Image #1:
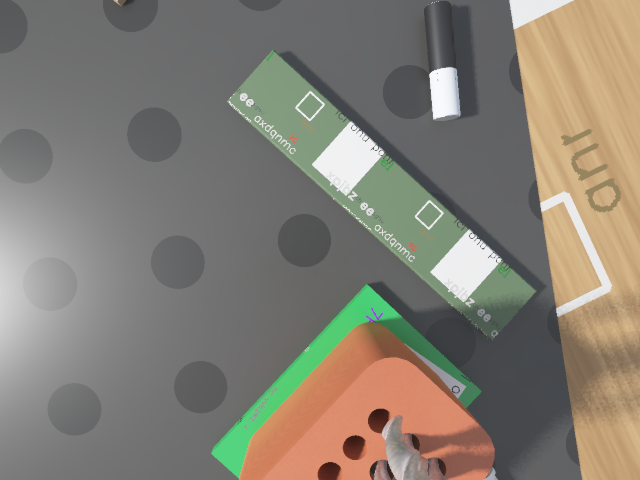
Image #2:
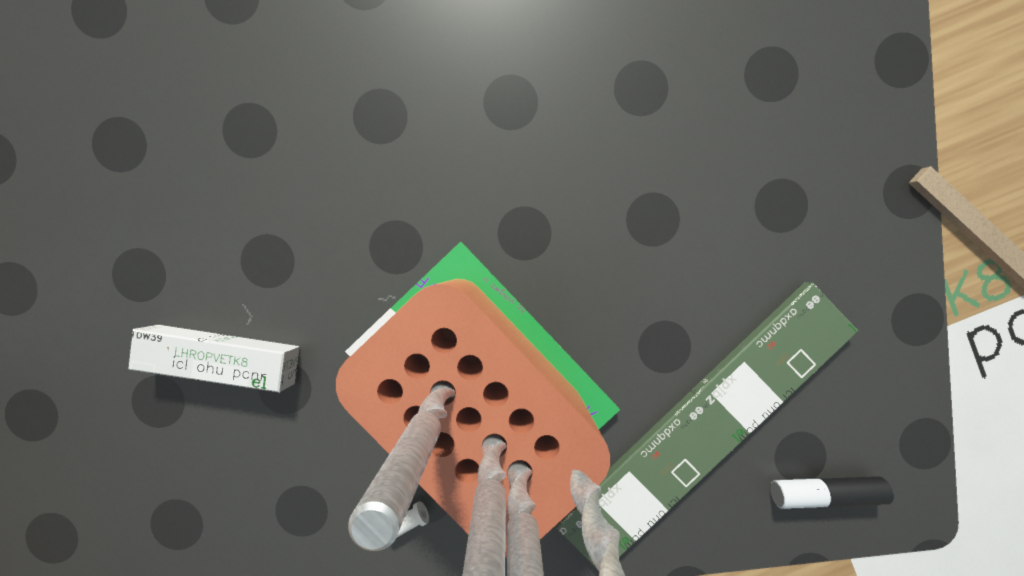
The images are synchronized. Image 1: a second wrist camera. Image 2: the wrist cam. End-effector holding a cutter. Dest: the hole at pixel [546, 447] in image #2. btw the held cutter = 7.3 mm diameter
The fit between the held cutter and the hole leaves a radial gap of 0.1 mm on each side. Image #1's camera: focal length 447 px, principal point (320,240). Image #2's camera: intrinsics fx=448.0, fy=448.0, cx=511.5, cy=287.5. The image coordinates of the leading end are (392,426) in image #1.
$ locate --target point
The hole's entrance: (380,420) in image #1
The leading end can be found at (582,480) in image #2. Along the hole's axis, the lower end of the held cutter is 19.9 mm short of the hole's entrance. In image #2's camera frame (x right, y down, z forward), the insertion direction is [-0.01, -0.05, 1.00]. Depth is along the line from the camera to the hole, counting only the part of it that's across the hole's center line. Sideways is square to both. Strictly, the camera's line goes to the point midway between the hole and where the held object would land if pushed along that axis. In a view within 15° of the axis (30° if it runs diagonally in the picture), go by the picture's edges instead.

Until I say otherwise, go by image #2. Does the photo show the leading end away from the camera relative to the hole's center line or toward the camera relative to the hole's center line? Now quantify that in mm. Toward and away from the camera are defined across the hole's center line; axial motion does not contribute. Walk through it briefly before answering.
Image #2: leading end at (582,480), hole at (546,447)
Image #1: leading end at (392,426), hole at (380,420)
Let g be the gap along the axis, d the offset away from image #2's camera, and s the offset to the right in image #2
s ≈ 7.1 mm
In image #2 it looks 9.4 mm out along the axis: 0.39 g + 0.92 d - 0.06 s = 9.4
In image #1 it looks 2.3 mm across the axis (right is positive): 1.0 d + 0.01 s = 2.3
Solving: g = 19.9 mm, d = 2.2 mm
Answer: away, 2.2 mm
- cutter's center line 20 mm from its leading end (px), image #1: (408,470)
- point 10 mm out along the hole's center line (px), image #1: (386,436)
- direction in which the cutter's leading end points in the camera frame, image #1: [-0.01, -0.04, 1.00]
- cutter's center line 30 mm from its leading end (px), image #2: (608,556)
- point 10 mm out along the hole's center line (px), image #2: (549,462)
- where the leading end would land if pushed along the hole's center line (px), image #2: (571,448)
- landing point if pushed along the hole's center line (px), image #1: (380,396)
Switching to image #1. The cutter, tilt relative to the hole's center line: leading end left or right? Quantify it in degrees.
right, 1°
